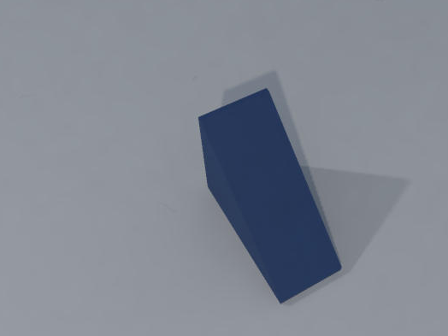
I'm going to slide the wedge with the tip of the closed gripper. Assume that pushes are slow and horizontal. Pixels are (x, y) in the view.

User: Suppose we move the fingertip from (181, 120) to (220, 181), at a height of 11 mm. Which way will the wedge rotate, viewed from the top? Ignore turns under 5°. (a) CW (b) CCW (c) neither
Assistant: b
